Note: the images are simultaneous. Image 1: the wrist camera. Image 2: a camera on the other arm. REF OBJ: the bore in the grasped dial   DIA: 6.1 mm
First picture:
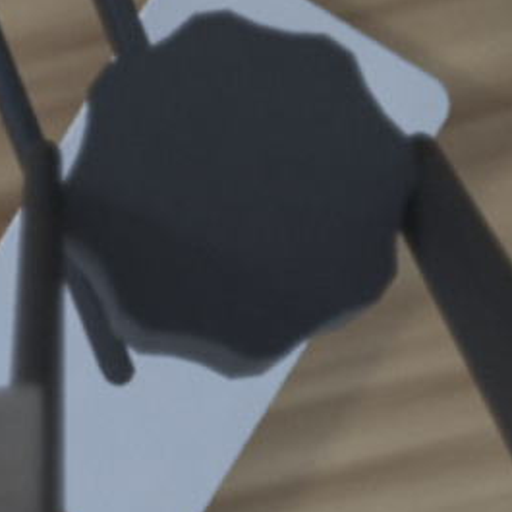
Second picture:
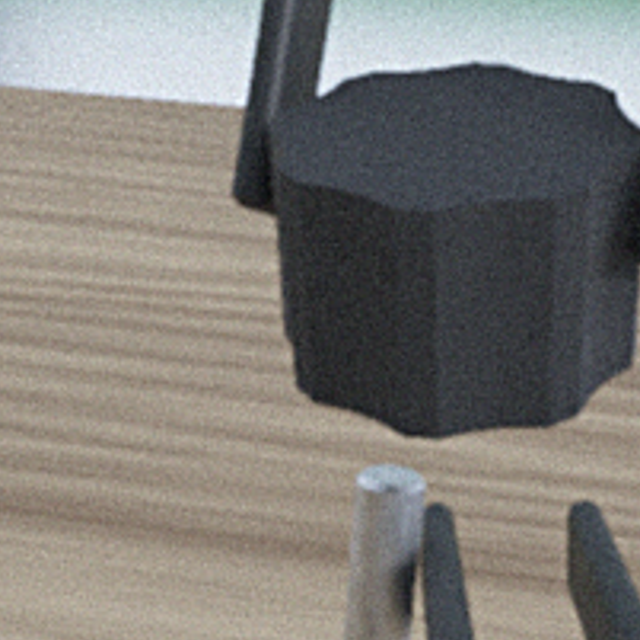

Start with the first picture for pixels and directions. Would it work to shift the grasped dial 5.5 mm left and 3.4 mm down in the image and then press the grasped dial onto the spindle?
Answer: No. That move goes the wrong way. Swing the grasped dial's rear end 17 deg down in the image, pivoting on its leading end. Shift the grasped dial 5.5 mm right and 3.4 mm down in the image. Then guide it straight on.
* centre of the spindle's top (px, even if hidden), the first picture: (266, 238)
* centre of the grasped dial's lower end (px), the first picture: (219, 218)
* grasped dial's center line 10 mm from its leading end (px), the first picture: (229, 197)
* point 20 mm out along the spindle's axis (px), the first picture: (293, 272)
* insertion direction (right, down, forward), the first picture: [0.05, 0.01, 1.00]
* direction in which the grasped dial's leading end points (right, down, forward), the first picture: [0.04, 0.30, 0.95]
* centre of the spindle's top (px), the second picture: (391, 475)
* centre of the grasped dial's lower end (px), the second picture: (456, 344)
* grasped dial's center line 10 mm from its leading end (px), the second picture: (455, 228)
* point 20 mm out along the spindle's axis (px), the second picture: (412, 237)
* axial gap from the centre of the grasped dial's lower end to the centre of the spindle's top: 12.9 mm
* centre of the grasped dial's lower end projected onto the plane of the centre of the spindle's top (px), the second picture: (440, 500)
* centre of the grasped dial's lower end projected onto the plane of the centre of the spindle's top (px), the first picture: (207, 201)
